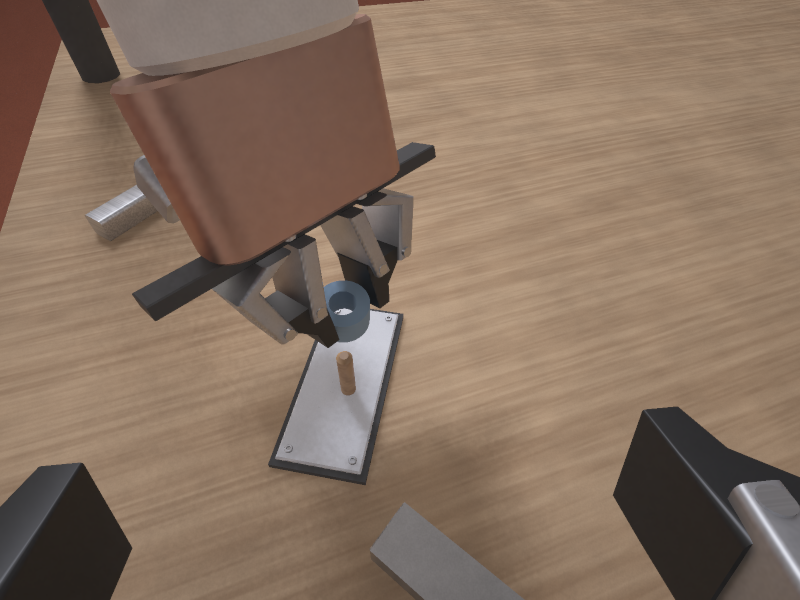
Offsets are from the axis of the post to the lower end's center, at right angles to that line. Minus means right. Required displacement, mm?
2.1 mm
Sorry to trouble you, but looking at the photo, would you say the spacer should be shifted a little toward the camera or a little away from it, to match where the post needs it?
toward
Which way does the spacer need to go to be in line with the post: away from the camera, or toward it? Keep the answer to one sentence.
It needs to go toward the camera.
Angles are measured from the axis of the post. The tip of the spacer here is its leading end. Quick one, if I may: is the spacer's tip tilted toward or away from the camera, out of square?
Away
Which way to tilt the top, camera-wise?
Away from the camera.
